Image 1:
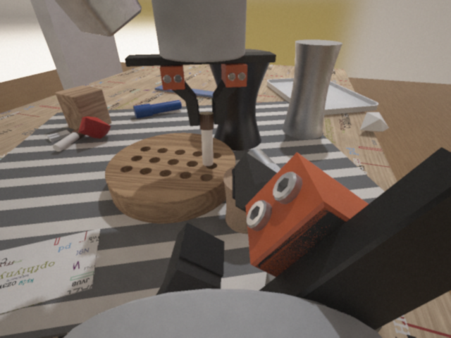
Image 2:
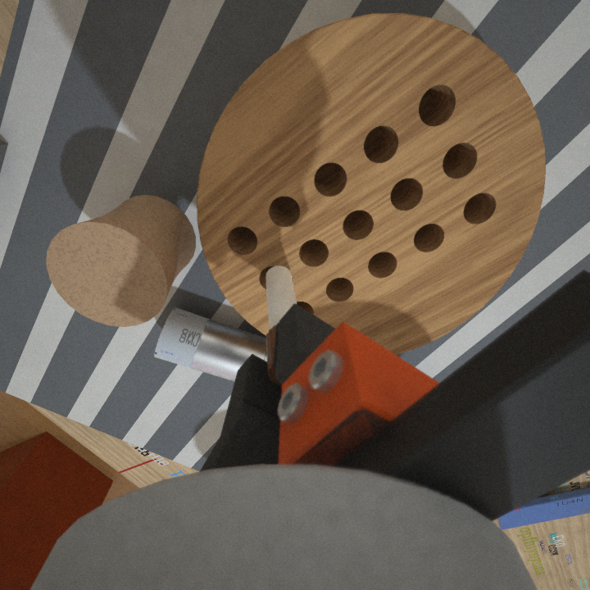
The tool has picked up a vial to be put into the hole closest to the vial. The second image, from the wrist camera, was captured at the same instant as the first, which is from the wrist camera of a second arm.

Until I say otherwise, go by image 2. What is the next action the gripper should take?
Swing the vial's back end 7 degrees left and 6 degrees towards the camera, pivoting on its leading end. Move the vial 2.0 mm left and 2.9 mm away from the camera. Then slide it straight in.
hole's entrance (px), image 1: (211, 165)
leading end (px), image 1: (207, 164)
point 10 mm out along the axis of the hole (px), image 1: (211, 157)
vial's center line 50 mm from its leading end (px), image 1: (206, 113)
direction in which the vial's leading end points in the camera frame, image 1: [-0.01, 0.91, 0.41]
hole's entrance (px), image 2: (273, 279)
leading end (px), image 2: (278, 275)
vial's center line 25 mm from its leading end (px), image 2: (283, 315)
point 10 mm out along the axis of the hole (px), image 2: (271, 290)
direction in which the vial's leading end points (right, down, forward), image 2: [-0.11, -0.59, 0.80]
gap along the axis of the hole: 2.2 mm
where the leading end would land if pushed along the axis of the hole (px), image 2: (278, 273)
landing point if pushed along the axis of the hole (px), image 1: (208, 165)
